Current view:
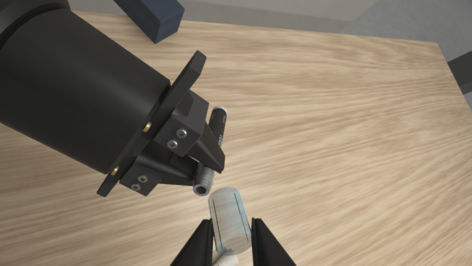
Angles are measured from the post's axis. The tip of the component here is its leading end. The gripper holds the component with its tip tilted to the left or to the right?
The tip is tilted to the left.
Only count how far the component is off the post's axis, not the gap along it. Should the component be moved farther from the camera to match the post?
Yes
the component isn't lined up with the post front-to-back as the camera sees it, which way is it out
forward, toward the camera
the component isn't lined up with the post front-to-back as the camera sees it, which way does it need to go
back, away from the camera
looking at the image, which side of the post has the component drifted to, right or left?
right
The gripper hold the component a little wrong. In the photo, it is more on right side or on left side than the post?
Right side
